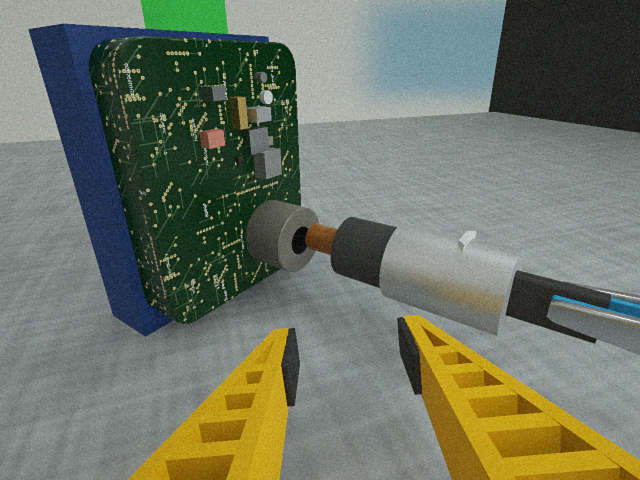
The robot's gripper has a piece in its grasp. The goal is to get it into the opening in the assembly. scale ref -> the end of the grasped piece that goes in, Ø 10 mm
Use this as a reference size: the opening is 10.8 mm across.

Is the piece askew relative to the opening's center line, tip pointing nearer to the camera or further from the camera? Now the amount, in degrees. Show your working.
If it were straight, the piece would be seen about 56° from end-on
It's seen about 56° from end-on
Its tail end leans 56 - 56 = 0°
Answer: 0°
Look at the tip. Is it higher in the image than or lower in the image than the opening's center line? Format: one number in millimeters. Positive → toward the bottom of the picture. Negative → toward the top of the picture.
-2.9
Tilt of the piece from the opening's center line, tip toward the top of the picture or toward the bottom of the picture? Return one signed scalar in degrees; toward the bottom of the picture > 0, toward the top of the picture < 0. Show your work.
Tip at (313, 236)
50 mm back along its center line: (443, 273)
If it were straight, that would be at (443, 273)
The difference has a component of 0.0 px toward the top of the picture
At about 3.25 px/mm, that's 0.0 / 3.25 = 0.0 mm
Its tail end leans asin(0.0 / 50) = 0° that way
Answer: 0
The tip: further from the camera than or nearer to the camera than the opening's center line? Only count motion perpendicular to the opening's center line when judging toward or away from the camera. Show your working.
Tip at (313, 236), opening at (300, 240)
Gap along the axis ≈ 1.8 mm
Pushed straight in, it lands at (309, 235)
Its miss has a component of 6.6 px further from the camera
Scale that way ≈ 1.52 px/mm
Offset = 6.6 / 1.52 = 4.3 mm
Answer: further
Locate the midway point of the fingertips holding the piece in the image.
(551, 299)
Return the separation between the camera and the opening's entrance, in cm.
14.1 cm
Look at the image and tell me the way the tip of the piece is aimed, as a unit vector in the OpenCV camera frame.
[-0.81, -0.23, 0.54]
